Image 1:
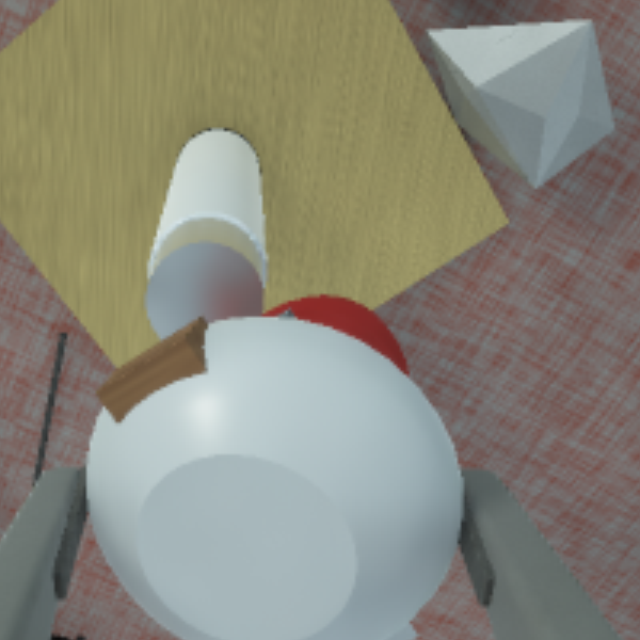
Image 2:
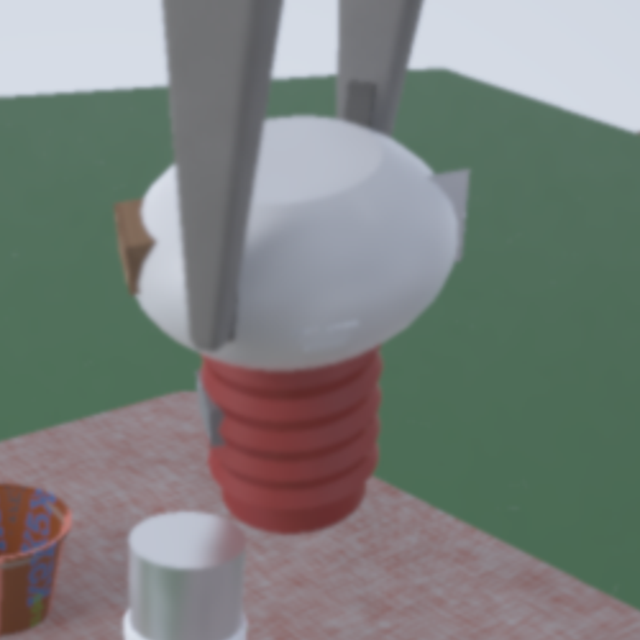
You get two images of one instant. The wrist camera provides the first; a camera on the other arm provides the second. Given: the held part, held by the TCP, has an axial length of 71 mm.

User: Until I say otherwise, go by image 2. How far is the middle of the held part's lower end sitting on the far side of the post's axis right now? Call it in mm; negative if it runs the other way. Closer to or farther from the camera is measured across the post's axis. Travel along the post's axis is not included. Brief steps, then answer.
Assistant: Image 2: leading end at (293, 488), post at (187, 539)
Image 1: leading end at (325, 368), post at (204, 302)
Let g be the gap along the axis, d the offset away from image 2's camera, and s the offset to the right in image 2
s ≈ 20.8 mm
In image 2 it looks 10.9 mm out along the axis: 0.88 g + 0.48 d - 0.02 s = 10.9
In image 1 it looks 25.2 mm across the axis (right is positive): 0.88 d + 0.48 s = 25.2
Solving: g = 3.4 mm, d = 17.3 mm
Answer: 17.3
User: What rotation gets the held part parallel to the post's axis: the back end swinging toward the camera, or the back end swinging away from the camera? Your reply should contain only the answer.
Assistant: away
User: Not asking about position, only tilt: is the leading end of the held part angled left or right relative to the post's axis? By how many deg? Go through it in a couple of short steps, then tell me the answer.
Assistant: Leading end at (293, 488)
50 mm back along its center line: (288, 270)
If it were straight, that would be at (312, 245)
The difference has a component of 23.9 px left
At about 5.51 px/mm, that's 23.9 / 5.51 = 4.3 mm
Its back end leans asin(4.3 / 50) = 5° that way, so its leading end points right
Answer: right, 5°
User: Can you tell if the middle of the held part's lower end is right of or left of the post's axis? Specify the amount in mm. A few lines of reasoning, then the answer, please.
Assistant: Leading end at (293, 488), post at (187, 539)
Gap along the axis ≈ 3.6 mm
Pushed straight on, it lands at (292, 504)
Its miss has a component of 102.1 px right
Scale that way ≈ 4.9 px/mm
Offset = 102.1 / 4.9 = 20.8 mm
Answer: right, 20.8 mm
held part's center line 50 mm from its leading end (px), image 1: (273, 486)
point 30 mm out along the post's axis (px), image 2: (191, 397)
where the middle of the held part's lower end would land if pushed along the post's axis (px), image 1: (323, 361)
